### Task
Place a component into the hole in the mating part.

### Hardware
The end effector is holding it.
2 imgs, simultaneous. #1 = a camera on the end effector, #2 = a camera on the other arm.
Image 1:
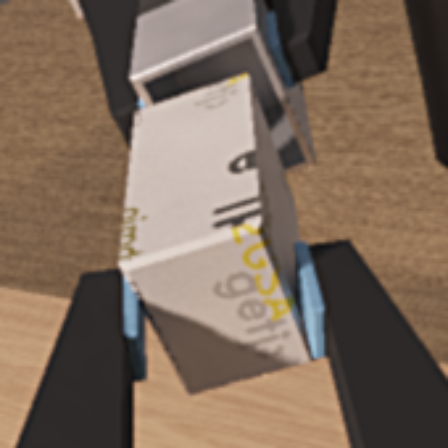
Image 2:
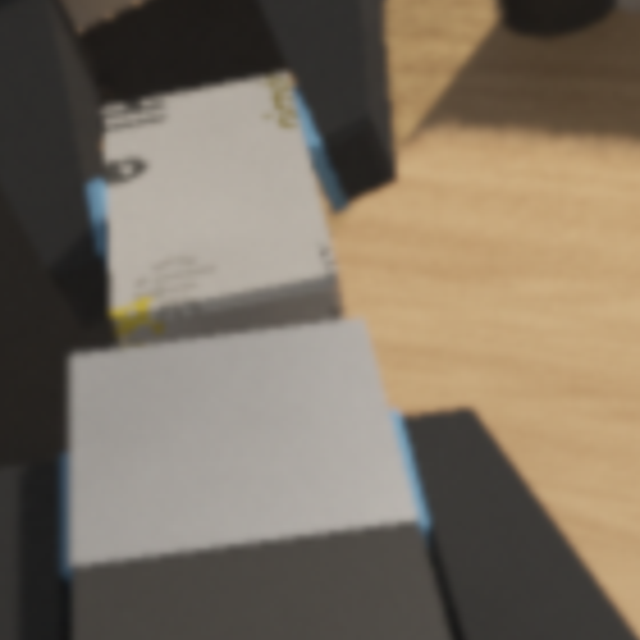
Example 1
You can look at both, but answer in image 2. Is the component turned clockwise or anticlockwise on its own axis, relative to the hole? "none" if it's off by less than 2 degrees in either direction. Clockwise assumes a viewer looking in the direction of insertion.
clockwise
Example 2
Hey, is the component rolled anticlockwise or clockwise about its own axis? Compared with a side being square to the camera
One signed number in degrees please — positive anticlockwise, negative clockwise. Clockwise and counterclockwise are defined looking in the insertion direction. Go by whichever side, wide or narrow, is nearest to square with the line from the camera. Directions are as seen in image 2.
-2.6
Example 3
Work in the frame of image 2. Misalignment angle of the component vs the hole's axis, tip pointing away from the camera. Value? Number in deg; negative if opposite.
0.0
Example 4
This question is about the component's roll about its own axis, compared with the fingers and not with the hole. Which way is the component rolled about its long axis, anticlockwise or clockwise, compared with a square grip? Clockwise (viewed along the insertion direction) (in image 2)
anticlockwise
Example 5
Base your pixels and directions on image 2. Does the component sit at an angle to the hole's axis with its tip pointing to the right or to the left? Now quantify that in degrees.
0.0 degrees
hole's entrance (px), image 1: (226, 123)
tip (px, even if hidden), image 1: (217, 154)
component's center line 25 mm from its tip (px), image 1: (219, 223)
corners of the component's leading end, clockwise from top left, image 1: (142, 111), (244, 77), (288, 193), (193, 223)
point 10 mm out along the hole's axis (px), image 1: (227, 147)
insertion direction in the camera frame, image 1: [-0.05, -0.62, 0.79]
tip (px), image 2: (251, 421)
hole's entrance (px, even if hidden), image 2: (237, 482)
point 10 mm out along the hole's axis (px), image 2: (230, 426)
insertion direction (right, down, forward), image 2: [0.11, 0.62, -0.78]
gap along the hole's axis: 10.8 mm
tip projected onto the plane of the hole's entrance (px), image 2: (261, 480)
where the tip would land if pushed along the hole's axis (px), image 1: (217, 128)
